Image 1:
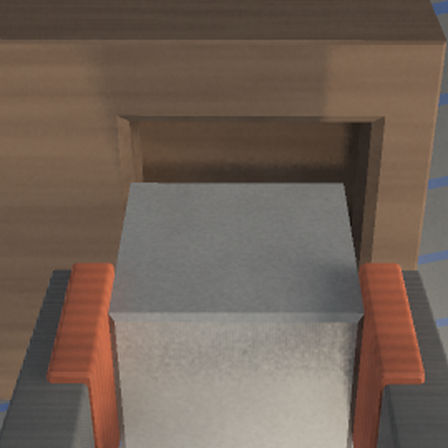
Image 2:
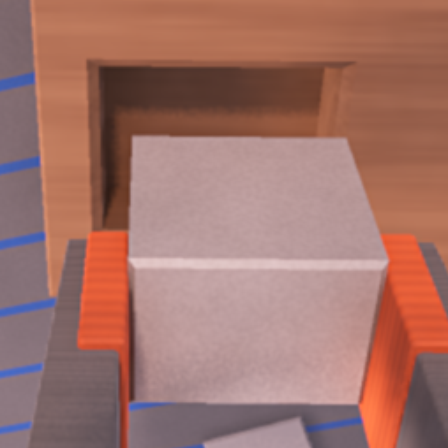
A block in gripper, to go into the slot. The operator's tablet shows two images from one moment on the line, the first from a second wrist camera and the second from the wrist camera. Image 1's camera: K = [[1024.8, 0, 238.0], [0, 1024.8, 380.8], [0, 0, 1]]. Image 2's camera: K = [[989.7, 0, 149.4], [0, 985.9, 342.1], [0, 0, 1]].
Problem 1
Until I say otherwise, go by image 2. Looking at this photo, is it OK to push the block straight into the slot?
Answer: Yes. It's lined up and straight, so slide it straight in.
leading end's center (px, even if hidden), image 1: [237, 247]
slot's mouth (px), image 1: [249, 210]
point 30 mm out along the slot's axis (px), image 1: [251, 301]
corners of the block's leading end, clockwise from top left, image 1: [137, 185], [337, 185], [328, 303], [145, 303]
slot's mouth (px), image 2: [216, 158]
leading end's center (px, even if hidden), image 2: [234, 202]
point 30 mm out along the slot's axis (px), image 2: [226, 243]
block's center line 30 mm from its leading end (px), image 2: [247, 300]
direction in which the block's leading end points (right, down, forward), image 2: [0.00, -0.61, 0.79]
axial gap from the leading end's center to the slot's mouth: 14.8 mm
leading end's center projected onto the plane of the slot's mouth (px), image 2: [229, 163]
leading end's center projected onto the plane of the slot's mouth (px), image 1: [237, 205]
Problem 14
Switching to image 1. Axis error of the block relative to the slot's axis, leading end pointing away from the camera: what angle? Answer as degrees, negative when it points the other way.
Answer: 0
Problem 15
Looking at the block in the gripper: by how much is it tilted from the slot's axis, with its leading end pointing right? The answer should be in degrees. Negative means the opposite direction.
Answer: 0
